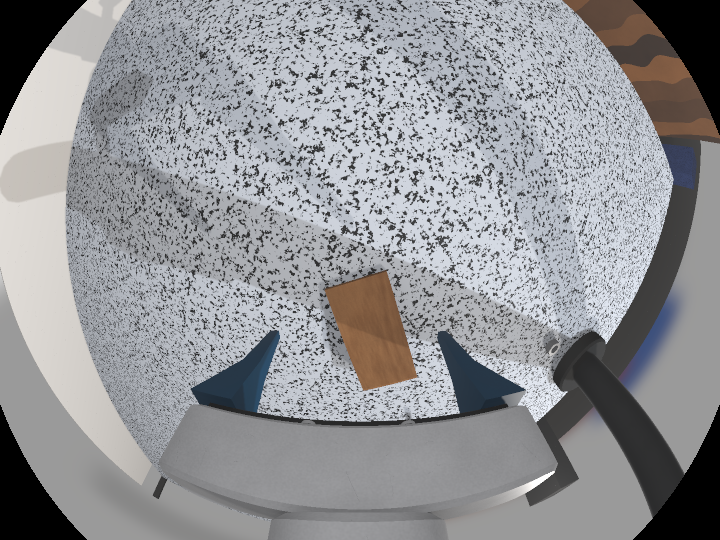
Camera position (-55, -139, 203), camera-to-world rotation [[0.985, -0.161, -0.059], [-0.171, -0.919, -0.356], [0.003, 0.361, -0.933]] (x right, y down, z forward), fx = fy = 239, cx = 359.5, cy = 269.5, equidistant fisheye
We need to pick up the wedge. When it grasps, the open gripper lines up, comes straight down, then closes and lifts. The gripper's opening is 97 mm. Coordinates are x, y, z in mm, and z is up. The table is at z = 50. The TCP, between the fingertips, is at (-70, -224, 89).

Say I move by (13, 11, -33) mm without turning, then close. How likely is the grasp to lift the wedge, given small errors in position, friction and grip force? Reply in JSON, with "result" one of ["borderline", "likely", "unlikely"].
{"result": "unlikely"}

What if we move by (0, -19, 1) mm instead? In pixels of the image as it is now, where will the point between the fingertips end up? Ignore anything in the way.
(363, 360)

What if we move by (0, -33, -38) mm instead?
(365, 339)
